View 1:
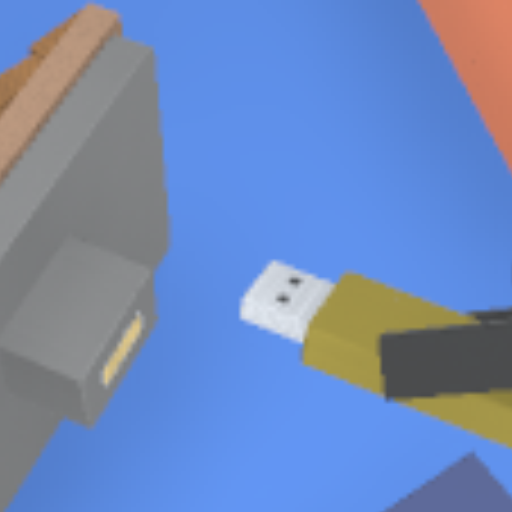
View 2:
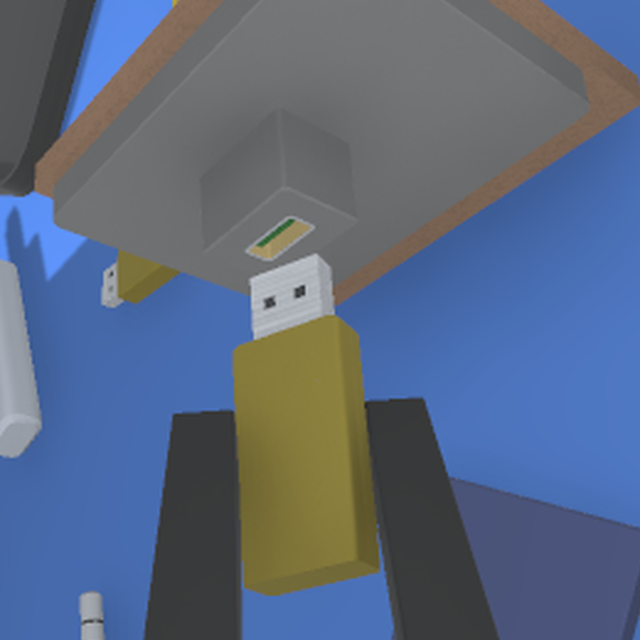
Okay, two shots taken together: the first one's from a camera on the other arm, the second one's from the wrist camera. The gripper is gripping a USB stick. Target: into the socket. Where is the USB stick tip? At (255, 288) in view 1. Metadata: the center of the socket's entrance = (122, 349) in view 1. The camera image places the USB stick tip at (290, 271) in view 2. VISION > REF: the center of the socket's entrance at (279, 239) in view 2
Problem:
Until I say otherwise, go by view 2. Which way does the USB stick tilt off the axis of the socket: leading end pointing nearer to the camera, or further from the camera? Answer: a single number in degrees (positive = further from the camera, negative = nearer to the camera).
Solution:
0
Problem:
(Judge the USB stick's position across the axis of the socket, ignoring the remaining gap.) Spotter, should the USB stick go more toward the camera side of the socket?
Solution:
No
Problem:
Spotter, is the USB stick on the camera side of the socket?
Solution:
Yes
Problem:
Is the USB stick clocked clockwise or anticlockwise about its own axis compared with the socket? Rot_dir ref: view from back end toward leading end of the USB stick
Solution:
clockwise
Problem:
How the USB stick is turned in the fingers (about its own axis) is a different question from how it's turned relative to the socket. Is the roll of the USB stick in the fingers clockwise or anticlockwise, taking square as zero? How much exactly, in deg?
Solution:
30° anticlockwise
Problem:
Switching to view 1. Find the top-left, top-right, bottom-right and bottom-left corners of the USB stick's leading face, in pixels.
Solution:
(272, 259), (268, 280), (238, 318), (242, 296)
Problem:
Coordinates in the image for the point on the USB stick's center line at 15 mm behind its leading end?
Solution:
(340, 321)
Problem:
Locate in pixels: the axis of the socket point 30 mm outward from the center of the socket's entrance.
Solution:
(284, 419)
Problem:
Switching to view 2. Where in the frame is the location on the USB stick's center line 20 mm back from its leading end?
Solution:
(298, 388)
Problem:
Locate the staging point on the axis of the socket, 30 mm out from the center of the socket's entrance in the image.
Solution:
(290, 393)
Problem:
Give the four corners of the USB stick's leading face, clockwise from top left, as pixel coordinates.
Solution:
(249, 277), (316, 252), (331, 265), (264, 290)
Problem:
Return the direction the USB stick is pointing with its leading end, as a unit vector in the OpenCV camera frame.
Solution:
[-0.09, -0.93, 0.35]
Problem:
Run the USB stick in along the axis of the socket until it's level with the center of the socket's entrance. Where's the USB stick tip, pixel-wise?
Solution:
(282, 175)
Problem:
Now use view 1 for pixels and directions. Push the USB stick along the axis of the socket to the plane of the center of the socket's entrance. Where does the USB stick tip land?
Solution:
(158, 249)
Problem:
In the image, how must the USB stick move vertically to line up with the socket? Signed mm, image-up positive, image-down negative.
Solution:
-18 mm
